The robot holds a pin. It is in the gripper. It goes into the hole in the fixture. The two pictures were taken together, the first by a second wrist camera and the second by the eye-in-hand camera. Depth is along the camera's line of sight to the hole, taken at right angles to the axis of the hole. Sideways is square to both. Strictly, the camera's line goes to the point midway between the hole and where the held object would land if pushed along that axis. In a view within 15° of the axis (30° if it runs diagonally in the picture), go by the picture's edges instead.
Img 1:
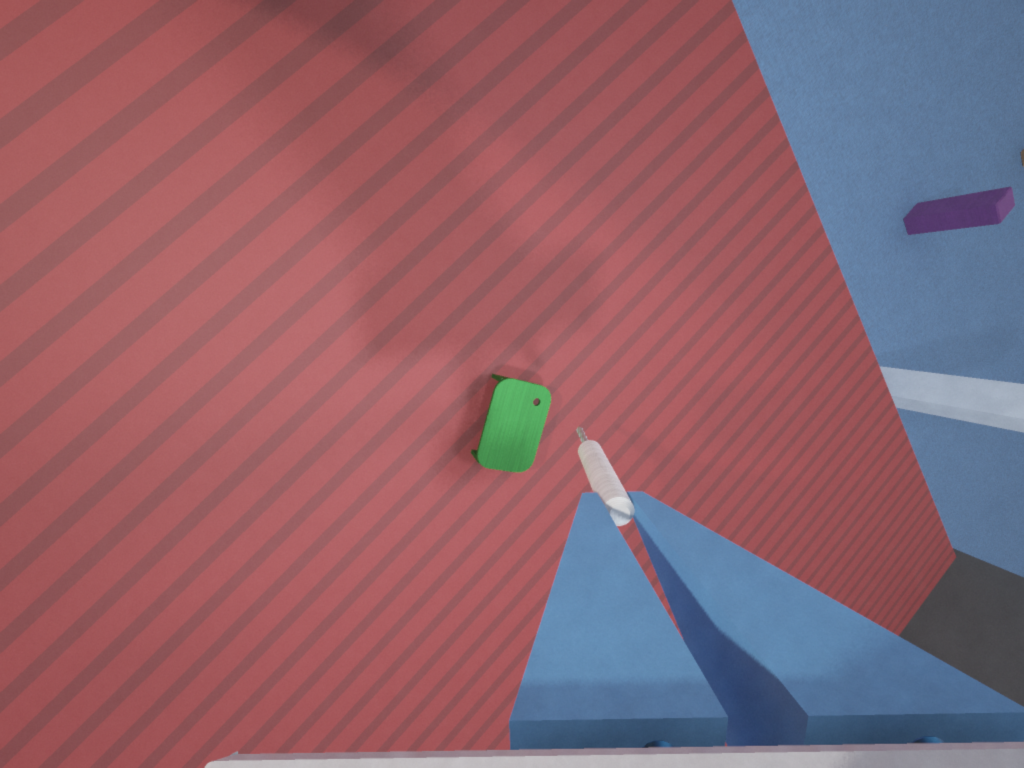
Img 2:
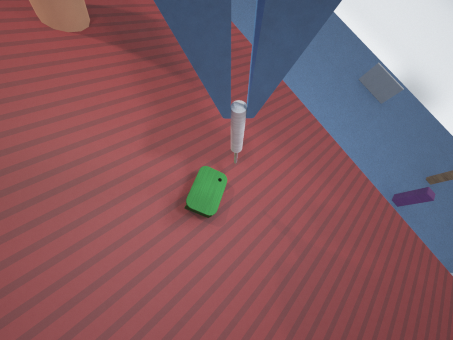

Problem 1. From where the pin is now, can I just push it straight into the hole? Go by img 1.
No. Tilt the pin's tail end 11.8° toward the top of the picture and 17.6° to the far side, pivoting on its tip. Move the pin 0.9 mm toward the top of the picture. Then guide it straight in.

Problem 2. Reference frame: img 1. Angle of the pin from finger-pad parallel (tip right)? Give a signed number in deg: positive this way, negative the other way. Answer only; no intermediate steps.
0.0
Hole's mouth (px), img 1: (536, 402)
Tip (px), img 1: (578, 426)
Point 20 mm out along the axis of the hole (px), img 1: (549, 409)
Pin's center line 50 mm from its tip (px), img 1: (595, 463)
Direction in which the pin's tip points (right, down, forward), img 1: [0.01, -0.22, 0.98]
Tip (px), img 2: (235, 163)
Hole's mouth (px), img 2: (219, 179)
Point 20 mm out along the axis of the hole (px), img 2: (224, 175)
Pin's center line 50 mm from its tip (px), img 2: (236, 139)
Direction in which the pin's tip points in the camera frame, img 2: [0.02, 0.39, 0.92]
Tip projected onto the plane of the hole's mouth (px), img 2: (219, 180)
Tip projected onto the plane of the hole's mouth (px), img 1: (536, 403)
